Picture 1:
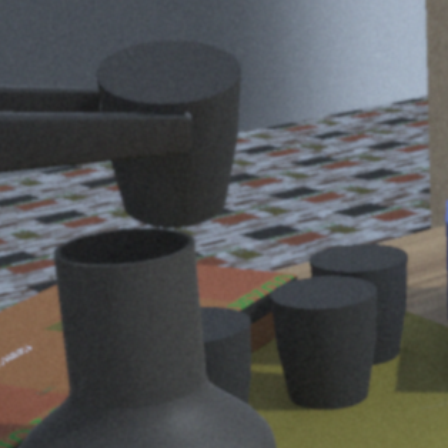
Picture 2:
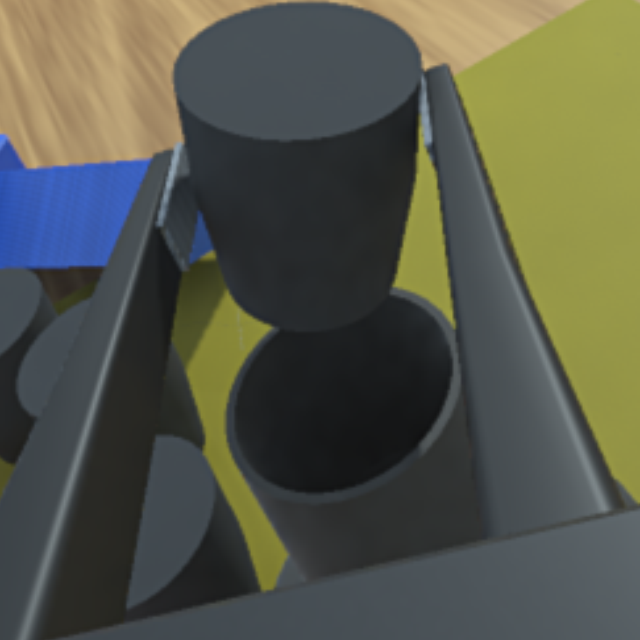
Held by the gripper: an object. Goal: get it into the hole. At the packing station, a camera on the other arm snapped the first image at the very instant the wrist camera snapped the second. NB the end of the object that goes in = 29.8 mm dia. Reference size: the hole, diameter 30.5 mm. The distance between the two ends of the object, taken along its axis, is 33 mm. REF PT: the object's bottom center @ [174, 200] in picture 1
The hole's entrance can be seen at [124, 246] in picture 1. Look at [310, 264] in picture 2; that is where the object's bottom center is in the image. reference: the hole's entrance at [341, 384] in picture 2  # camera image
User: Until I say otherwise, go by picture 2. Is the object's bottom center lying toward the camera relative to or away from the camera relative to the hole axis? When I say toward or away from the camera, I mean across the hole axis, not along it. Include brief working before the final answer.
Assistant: Picture 2: bottom at [310, 264], hole at [341, 384]
Picture 1: bottom at [174, 200], hole at [124, 246]
Let g be the gap along the axis, d the offset away from picture 2's camera, and s the offset to the right in picture 2
s ≈ 3.5 mm
In picture 2 it looks 15.2 mm out along the axis: 0.7 g + 0.71 d - 0.01 s = 15.2
In picture 1 it looks 12.7 mm across the axis (right is positive): 0.93 d + 0.38 s = 12.7
Solving: g = 9.4 mm, d = 12.2 mm
Final answer: away

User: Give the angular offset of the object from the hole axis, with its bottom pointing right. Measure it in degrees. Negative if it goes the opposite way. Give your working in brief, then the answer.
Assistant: Bottom at [310, 264]
30 mm back along its center line: [298, 82]
If it were straight, that would be at [227, 96]
The difference has a component of 69.1 px right
At about 7.86 px/mm, that's 69.1 / 7.86 = 8.8 mm
Its upper end leans asin(8.8 / 30) = 17° that way, so its bottom points left
Final answer: -17
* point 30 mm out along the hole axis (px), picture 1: [111, 118]
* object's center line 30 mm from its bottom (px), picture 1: [169, 82]
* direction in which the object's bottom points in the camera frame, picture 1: [0.02, 0.81, 0.59]
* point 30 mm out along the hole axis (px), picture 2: [255, 216]
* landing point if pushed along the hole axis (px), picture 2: [333, 312]
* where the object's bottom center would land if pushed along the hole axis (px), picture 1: [177, 239]

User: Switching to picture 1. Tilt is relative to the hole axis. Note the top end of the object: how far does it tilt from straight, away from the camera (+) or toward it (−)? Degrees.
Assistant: -18°

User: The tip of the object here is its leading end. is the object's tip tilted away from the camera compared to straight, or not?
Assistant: yes

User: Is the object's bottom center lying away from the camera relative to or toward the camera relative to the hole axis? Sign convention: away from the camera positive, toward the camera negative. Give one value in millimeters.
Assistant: +1.7

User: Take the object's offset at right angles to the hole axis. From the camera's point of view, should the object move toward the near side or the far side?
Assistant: Toward the near side.
